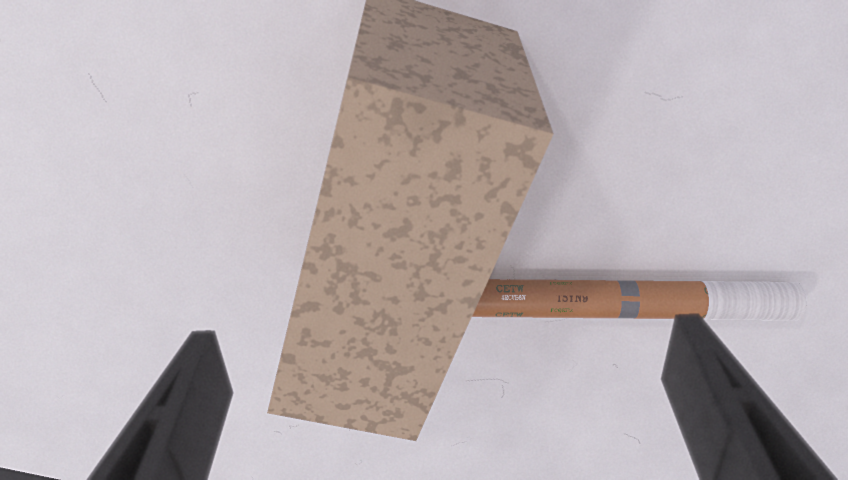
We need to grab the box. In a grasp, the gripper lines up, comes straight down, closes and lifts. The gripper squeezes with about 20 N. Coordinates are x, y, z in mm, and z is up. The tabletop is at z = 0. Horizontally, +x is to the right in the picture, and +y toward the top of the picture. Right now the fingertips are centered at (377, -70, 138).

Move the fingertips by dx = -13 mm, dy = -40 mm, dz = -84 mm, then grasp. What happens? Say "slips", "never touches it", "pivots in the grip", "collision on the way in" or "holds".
holds
